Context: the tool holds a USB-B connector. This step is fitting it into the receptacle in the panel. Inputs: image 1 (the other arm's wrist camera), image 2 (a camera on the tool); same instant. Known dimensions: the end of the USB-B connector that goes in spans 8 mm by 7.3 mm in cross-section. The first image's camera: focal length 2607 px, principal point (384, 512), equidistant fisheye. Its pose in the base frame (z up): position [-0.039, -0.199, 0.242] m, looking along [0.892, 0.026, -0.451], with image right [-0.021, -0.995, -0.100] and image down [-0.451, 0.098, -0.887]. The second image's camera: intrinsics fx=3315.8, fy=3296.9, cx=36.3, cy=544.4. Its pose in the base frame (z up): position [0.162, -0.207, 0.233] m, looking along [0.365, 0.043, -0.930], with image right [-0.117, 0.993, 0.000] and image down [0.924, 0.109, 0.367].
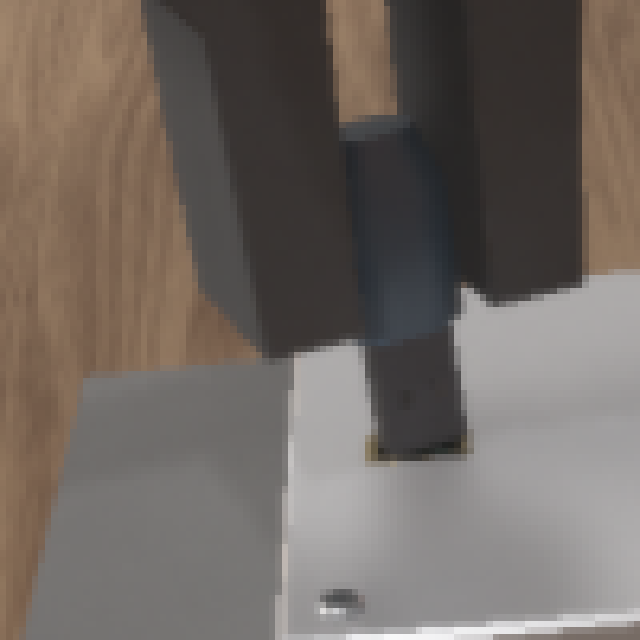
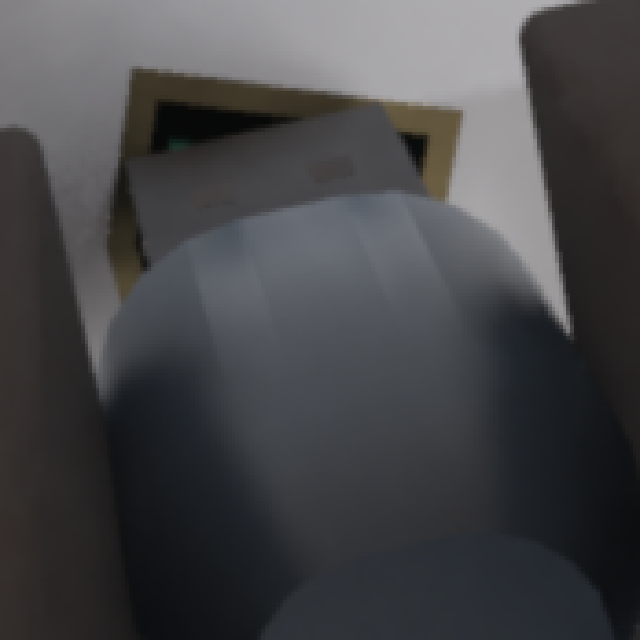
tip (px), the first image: (417, 435)
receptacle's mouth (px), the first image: (418, 438)
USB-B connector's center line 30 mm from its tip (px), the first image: (371, 144)
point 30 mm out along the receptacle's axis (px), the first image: (387, 148)
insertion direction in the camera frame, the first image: [0.10, 0.89, 0.45]
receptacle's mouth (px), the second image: (273, 237)
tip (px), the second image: (274, 239)
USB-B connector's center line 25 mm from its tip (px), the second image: (389, 556)
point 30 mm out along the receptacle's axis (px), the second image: (361, 606)
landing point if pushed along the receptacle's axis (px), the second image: (273, 236)
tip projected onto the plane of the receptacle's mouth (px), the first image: (417, 439)

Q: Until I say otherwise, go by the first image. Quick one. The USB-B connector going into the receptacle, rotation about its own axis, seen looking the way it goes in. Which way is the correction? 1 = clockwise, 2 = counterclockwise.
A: 1

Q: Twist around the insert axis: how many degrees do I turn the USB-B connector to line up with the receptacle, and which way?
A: 20°, clockwise

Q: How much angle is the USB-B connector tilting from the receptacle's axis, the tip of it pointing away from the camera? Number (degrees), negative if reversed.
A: -1

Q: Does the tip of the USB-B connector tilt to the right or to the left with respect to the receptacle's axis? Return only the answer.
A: right

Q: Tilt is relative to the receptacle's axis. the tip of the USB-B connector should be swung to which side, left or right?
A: left
